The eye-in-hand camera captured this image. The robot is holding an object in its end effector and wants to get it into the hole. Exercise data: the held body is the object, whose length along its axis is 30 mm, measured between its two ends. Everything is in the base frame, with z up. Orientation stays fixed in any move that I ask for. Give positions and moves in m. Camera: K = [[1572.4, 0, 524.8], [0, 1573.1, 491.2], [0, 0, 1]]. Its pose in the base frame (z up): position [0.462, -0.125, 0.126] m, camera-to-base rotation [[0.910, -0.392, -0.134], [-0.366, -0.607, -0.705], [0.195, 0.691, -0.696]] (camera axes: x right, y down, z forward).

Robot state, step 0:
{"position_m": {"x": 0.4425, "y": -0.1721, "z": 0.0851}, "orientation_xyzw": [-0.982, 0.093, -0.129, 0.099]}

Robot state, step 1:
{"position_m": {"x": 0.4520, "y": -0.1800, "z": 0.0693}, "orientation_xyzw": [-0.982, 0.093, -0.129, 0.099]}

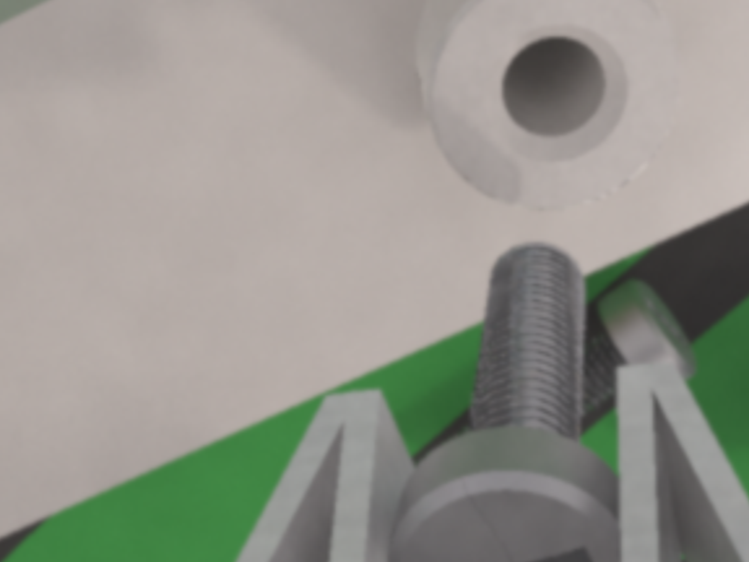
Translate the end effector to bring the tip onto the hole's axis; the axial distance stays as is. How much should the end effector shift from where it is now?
{"x": 0.0056, "y": 0.0080, "z": -0.0011}

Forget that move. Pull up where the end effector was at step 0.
{"x": 0.4425, "y": -0.1721, "z": 0.0851}

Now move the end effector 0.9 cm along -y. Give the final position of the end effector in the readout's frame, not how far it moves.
{"x": 0.4520, "y": -0.1890, "z": 0.0693}
